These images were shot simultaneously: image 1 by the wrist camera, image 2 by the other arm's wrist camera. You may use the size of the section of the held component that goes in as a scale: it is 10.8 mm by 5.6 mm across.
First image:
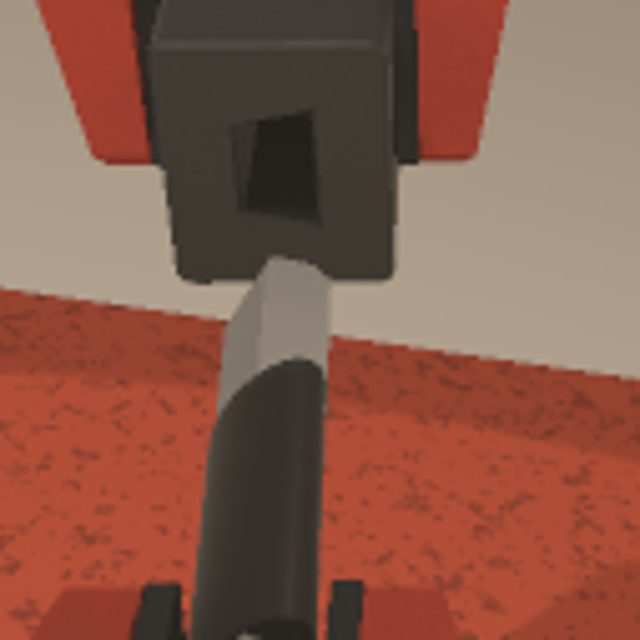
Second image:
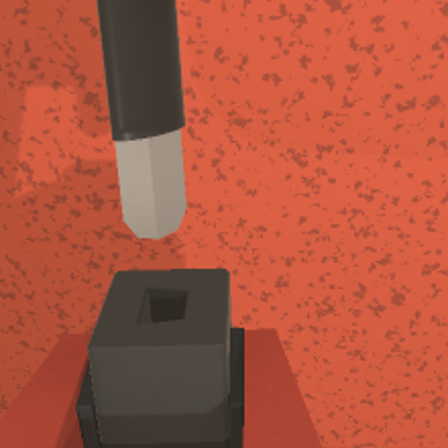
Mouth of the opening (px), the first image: (276, 171)
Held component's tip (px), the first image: (276, 283)
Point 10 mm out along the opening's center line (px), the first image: (267, 234)
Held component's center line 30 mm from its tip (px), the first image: (257, 545)
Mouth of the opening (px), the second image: (164, 303)
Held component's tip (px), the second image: (159, 232)
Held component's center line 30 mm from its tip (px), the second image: (142, 46)
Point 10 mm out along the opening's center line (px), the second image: (160, 249)
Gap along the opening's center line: 11 mm
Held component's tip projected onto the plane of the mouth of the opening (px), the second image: (164, 290)
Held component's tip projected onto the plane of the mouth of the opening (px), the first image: (285, 213)
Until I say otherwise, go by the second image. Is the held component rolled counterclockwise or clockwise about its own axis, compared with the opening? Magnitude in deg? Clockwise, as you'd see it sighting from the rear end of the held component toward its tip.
Clockwise, 30.2°
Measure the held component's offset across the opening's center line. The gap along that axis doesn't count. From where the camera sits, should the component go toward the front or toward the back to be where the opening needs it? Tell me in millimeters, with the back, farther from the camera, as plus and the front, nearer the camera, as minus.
-5 mm
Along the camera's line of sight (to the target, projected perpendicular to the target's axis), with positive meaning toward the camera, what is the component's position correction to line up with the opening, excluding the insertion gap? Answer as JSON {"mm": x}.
{"mm": 5}
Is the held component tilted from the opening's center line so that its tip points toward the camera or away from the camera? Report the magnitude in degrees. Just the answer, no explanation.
Toward, 5.3°
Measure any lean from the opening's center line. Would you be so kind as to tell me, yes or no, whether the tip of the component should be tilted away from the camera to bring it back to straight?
Yes
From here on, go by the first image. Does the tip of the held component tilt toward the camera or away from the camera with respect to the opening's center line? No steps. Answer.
Toward
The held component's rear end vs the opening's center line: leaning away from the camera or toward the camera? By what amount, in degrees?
Away, 4.9°
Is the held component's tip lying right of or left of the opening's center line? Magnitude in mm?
Right, 1 mm
